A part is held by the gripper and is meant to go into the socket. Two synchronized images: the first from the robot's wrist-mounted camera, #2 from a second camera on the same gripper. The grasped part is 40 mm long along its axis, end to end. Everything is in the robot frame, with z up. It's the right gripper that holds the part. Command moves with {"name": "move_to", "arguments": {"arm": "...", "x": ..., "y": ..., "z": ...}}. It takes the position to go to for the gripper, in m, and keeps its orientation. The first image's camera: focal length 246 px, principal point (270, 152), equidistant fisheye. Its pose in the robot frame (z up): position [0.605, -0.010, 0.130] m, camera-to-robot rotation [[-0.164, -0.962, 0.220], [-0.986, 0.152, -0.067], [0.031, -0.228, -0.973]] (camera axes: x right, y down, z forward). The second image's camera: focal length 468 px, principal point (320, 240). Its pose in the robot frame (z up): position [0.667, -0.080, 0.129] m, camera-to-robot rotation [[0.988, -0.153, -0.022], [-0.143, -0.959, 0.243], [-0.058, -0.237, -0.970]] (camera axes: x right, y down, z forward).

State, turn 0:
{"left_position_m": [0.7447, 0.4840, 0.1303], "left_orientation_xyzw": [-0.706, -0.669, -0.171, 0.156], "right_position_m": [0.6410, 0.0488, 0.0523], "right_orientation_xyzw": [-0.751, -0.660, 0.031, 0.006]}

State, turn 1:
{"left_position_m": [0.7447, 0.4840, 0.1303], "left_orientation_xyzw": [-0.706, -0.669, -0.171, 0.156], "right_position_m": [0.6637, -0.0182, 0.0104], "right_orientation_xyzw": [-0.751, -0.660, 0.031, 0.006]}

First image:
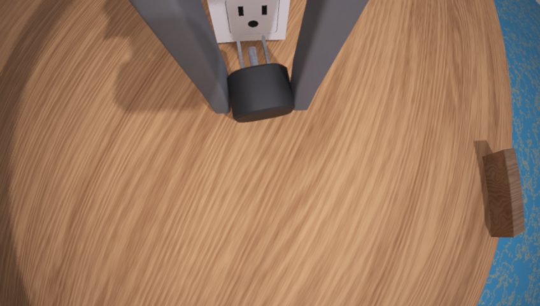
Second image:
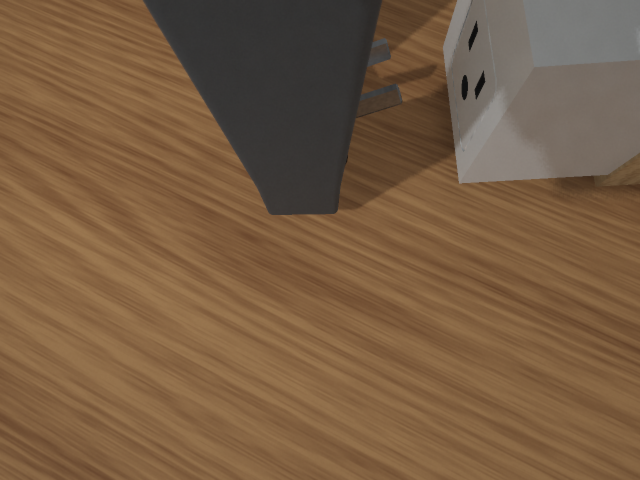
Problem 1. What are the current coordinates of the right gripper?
[0.6637, -0.0182, 0.0104]

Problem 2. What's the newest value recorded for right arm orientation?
[-0.751, -0.660, 0.031, 0.006]
